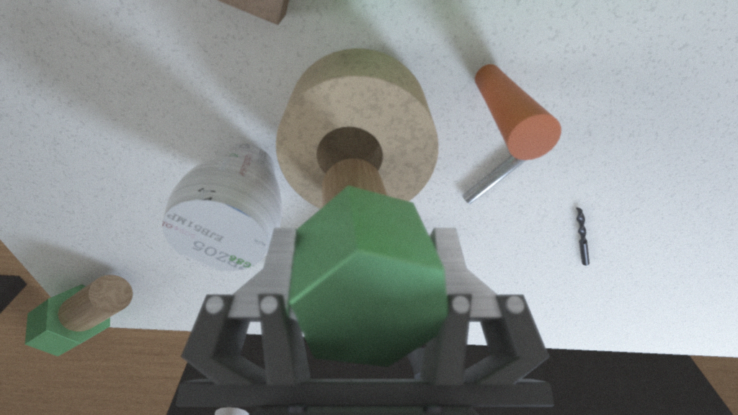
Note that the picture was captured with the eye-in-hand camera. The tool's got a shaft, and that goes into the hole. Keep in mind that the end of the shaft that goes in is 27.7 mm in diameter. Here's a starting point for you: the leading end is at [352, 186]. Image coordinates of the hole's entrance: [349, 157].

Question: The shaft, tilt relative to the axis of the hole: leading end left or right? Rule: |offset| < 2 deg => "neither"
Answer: Left

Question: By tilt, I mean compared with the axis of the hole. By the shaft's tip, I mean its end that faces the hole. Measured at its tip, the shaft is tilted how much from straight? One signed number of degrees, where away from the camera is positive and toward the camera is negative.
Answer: +11°

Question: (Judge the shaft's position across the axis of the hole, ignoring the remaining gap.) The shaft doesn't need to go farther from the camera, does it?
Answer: No, it doesn't.
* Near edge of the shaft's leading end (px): [353, 158]
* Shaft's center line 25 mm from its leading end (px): [357, 214]
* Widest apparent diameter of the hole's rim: 66 px
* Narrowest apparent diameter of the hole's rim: 57 px
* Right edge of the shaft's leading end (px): [382, 187]
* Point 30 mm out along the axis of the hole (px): [347, 200]
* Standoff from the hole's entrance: 3.0 mm
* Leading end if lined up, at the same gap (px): [349, 160]
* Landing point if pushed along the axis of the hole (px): [352, 182]
